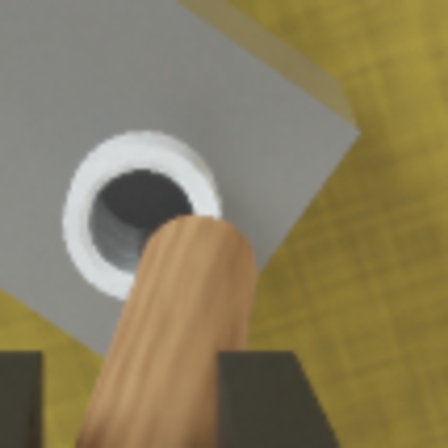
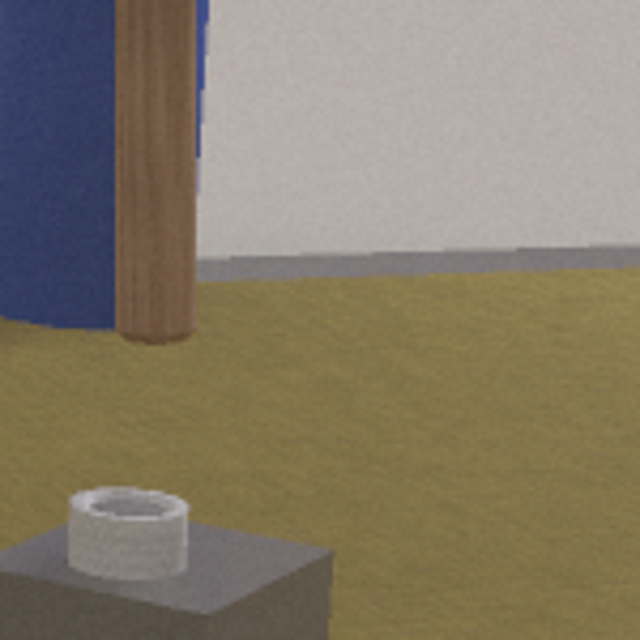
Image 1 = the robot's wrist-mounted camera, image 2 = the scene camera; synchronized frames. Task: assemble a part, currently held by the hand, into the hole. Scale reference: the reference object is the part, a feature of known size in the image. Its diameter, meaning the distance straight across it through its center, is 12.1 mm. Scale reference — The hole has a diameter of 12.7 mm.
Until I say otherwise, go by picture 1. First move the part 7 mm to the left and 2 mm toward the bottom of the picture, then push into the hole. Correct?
No. Swing the part's back end 4° to the right and 3° toward the top of the picture, pivoting on its leading end. Then make that move, and push it straight in.
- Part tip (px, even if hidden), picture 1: [199, 266]
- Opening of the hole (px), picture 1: [141, 224]
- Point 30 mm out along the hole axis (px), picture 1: [134, 288]
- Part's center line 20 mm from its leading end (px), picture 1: [184, 327]
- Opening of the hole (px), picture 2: [129, 503]
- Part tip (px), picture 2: [155, 340]
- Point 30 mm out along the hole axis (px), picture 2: [140, 314]
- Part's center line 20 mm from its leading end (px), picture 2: [155, 209]
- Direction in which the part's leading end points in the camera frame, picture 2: [0.01, 0.99, 0.11]
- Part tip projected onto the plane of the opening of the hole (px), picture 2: [145, 515]
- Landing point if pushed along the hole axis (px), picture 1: [199, 210]
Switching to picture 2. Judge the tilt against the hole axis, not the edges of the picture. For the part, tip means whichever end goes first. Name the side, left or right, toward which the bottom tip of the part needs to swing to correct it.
left
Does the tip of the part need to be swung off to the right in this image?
No.
